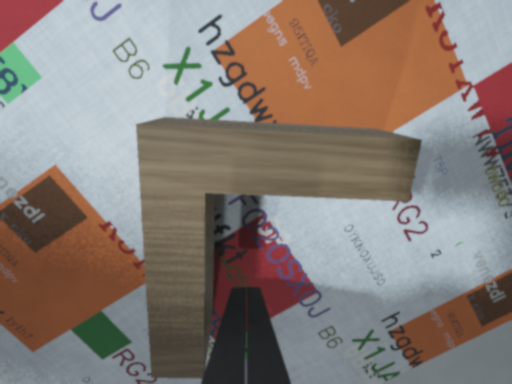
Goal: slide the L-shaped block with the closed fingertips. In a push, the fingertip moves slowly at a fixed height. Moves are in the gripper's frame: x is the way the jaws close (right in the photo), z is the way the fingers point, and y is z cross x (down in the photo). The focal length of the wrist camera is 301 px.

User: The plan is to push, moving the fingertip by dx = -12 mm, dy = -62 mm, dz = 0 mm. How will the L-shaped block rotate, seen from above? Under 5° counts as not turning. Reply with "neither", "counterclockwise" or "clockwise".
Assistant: neither
